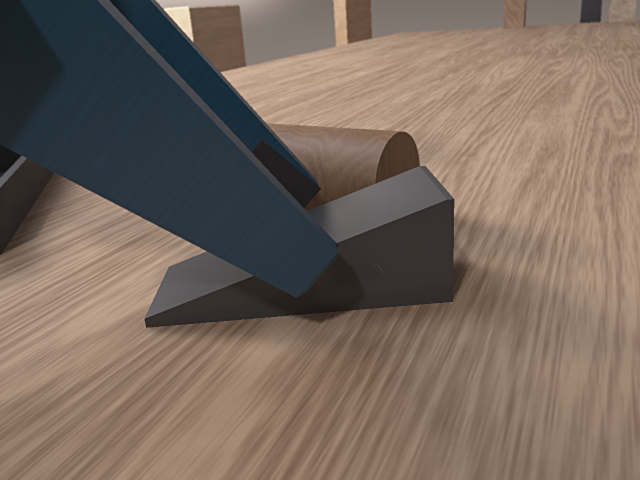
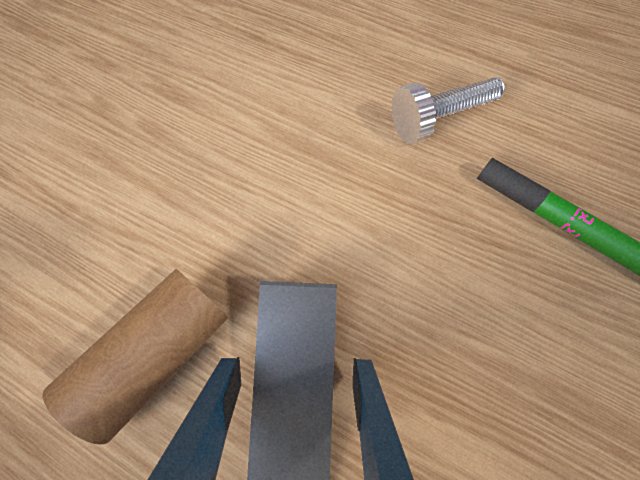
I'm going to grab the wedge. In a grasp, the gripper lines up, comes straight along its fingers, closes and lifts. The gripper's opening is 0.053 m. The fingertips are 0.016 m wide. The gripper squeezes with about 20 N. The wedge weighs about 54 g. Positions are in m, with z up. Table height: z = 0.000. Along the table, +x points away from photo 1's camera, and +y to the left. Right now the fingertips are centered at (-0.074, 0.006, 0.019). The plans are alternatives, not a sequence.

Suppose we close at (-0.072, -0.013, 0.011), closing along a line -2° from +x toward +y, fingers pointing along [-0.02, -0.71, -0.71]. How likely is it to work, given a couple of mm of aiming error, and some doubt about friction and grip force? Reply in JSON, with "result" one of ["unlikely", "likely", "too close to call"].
{"result": "likely"}

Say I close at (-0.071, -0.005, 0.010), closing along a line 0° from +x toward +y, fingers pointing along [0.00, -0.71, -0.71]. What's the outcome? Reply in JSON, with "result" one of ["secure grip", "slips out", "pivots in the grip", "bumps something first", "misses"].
{"result": "secure grip"}

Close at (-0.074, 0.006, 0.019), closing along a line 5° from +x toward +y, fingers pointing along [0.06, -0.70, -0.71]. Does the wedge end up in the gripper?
Yes
